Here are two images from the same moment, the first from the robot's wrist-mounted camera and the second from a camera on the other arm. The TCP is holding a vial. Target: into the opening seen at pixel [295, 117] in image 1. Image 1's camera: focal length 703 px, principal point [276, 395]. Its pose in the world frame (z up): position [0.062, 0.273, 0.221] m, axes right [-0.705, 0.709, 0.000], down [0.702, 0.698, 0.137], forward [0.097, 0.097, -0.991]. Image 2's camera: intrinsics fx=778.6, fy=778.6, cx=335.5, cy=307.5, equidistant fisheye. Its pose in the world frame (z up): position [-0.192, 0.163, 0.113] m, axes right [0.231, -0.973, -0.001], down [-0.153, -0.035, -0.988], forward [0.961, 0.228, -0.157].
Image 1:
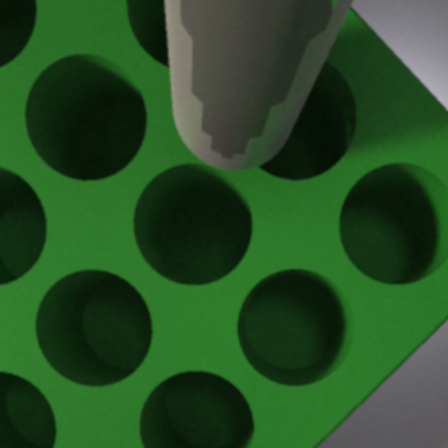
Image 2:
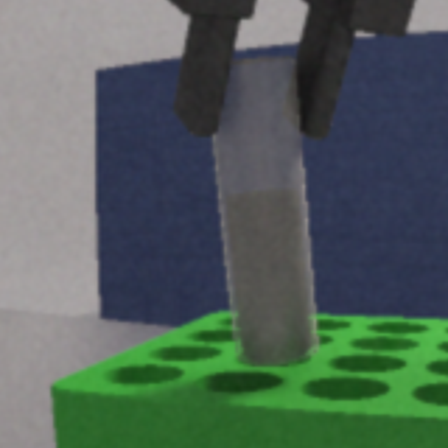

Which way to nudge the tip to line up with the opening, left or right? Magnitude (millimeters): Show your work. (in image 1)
Tip at [233, 110], opening at [295, 117]
Gap along the axis ≈ 7.1 mm
Pushed straight in, it lands at [235, 118]
Its miss has a component of 60.4 px left
Scale that way ≈ 4.36 px/mm
Offset = 60.4 / 4.36 = 13.9 mm
Final answer: Right, 13.9 mm
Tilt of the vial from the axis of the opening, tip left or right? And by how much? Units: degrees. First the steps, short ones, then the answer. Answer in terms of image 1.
Tip at [233, 110]
30 mm back along its center line: [243, 55]
If it were straight, that would be at [223, 65]
The difference has a component of 20.5 px right
At about 5.64 px/mm, that's 20.5 / 5.64 = 3.6 mm
Its top leans asin(3.6 / 30) = 7° that way, so its tip points left
Final answer: Left, 7 deg
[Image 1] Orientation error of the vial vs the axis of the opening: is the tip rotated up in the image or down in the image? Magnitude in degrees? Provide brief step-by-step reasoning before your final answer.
Tip at [233, 110]
30 mm back along its center line: [243, 55]
If it were straight, that would be at [223, 65]
The difference has a component of 10.6 px up in the image
At about 5.96 px/mm, that's 10.6 / 5.96 = 1.8 mm
Its top leans asin(1.8 / 30) = 3° that way, so its tip points down in the image
Final answer: Down, 3 deg
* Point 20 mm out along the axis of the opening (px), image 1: [298, 92]
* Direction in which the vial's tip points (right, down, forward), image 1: [-0.12, -0.08, 0.99]
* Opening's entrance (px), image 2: [239, 381]
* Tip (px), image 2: [277, 354]
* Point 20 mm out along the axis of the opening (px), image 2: [237, 318]
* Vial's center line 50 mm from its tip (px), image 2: [262, 198]
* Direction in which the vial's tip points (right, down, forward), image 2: [0.07, 0.96, 0.27]
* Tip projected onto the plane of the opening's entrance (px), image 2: [277, 375]
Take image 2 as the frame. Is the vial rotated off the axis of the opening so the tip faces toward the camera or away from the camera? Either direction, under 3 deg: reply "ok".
Away
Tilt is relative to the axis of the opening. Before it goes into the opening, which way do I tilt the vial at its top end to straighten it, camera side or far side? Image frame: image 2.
Far side
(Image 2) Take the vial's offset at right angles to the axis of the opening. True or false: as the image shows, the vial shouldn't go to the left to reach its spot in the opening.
False
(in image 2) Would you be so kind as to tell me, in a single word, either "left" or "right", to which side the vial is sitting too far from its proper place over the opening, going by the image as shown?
right
